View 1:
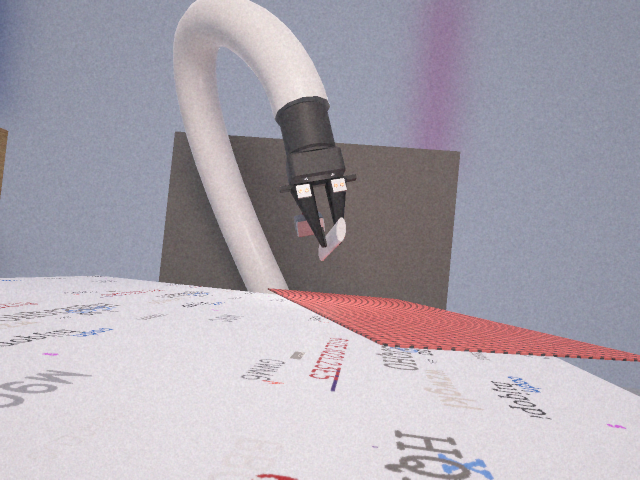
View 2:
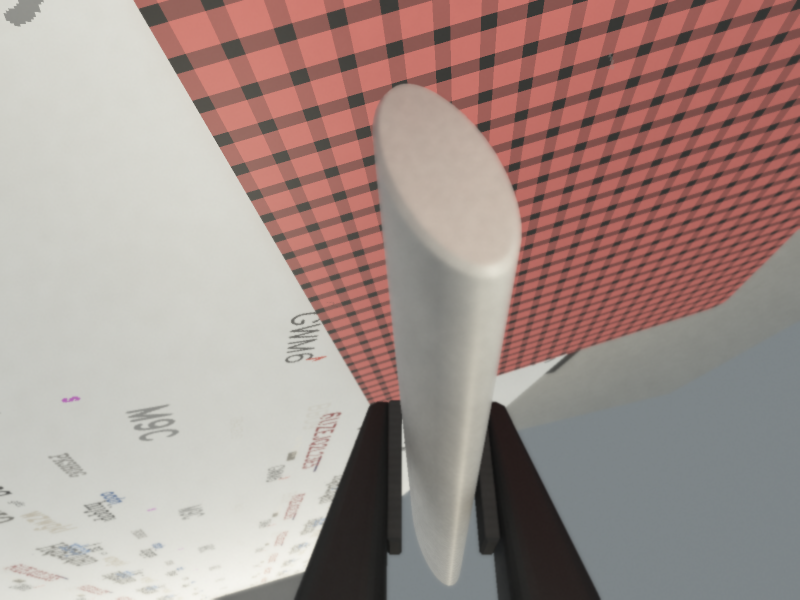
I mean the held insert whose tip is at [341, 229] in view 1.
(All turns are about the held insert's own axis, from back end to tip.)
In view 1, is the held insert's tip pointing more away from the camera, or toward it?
toward
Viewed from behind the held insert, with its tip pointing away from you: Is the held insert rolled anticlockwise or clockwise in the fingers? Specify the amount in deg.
anticlockwise, 15°
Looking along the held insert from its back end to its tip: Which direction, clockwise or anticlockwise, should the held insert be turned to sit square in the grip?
clockwise
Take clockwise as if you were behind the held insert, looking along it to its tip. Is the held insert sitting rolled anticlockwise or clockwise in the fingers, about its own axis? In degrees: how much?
anticlockwise, 15°
